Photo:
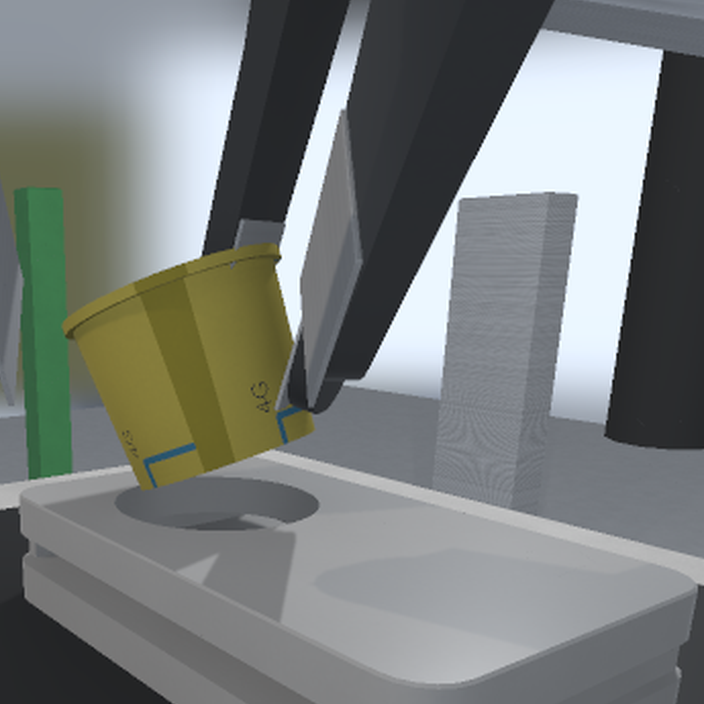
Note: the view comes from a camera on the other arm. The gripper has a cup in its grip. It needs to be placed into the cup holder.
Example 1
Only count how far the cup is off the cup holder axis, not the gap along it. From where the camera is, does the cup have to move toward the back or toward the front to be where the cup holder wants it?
front
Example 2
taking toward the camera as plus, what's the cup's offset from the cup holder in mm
-6 mm
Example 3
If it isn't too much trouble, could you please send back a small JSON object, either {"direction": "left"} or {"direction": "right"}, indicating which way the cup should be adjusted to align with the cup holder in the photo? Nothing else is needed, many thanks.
{"direction": "left"}
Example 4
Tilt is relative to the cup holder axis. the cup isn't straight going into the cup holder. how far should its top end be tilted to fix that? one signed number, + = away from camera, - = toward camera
-9.3°
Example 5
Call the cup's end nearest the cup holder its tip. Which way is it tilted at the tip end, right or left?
right
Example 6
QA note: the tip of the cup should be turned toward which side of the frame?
Left
